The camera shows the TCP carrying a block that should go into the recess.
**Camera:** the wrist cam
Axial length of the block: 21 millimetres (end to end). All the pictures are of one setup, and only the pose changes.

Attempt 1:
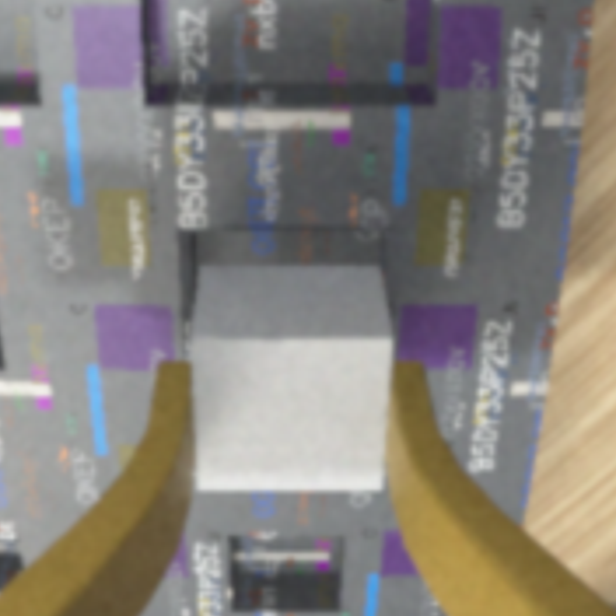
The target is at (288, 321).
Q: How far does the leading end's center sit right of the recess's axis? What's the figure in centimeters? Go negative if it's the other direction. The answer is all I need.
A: 0.00
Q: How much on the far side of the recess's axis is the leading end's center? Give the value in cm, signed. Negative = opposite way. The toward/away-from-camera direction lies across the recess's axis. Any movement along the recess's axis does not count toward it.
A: 0.00
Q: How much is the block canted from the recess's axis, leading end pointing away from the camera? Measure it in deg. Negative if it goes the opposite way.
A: 0
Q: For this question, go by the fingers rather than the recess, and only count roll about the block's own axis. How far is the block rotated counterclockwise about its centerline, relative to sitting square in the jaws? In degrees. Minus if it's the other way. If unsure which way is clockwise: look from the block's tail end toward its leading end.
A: 0
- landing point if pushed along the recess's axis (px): (288, 321)

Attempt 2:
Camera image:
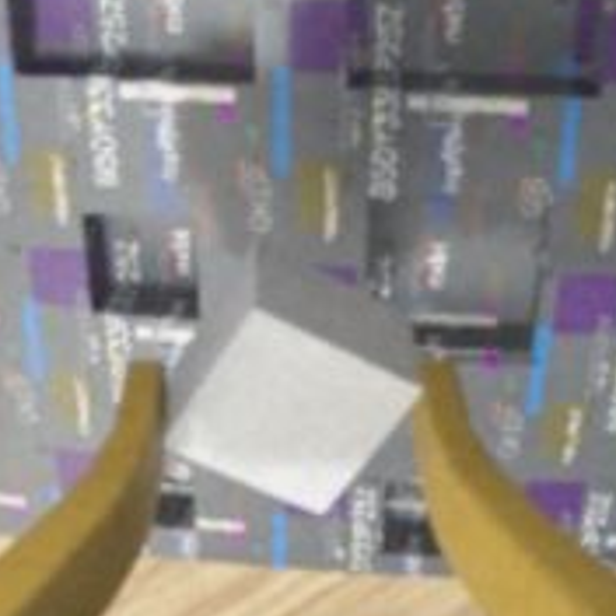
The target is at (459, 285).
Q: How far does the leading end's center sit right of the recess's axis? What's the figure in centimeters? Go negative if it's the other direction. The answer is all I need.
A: -2.98
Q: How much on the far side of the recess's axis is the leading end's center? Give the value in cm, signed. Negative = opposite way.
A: -0.54
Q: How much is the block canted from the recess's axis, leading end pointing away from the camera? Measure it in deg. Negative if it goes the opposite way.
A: +1
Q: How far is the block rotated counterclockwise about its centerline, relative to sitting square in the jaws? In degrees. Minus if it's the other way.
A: -30
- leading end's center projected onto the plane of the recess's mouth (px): (304, 254)

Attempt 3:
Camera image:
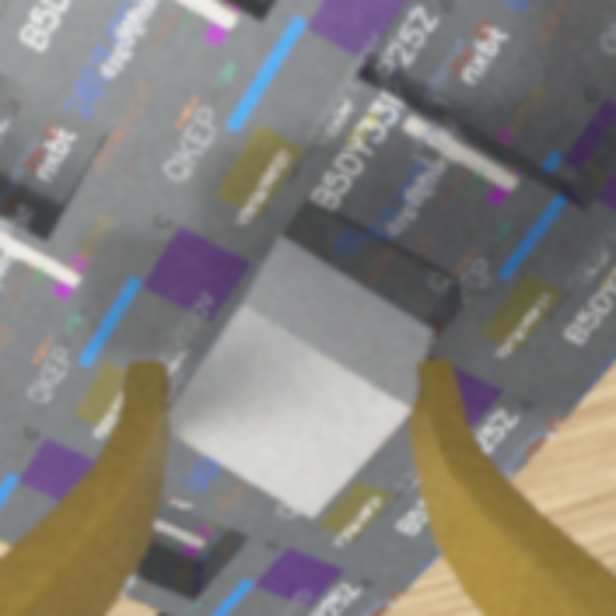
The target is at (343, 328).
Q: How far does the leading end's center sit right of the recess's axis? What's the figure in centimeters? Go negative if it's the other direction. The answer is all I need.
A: -0.53
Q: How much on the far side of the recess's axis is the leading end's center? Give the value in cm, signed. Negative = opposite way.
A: -0.15
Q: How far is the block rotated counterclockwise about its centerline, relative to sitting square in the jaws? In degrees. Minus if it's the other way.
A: -29
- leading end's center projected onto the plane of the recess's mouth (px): (311, 323)

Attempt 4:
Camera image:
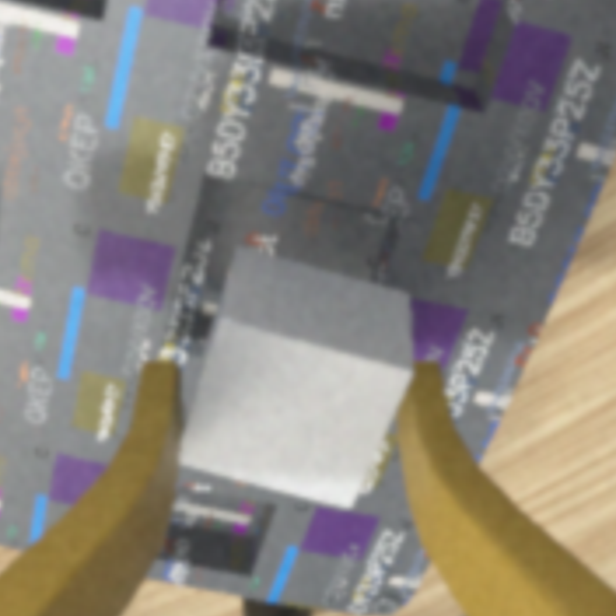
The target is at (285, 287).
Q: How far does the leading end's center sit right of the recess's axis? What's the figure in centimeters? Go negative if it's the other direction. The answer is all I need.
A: +0.20
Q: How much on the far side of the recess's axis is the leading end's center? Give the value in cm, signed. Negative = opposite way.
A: +0.40
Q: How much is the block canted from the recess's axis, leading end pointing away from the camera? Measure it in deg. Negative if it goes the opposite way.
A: +1
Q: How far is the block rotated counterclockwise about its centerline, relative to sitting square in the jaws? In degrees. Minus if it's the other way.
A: -16
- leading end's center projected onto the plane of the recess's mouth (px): (297, 306)
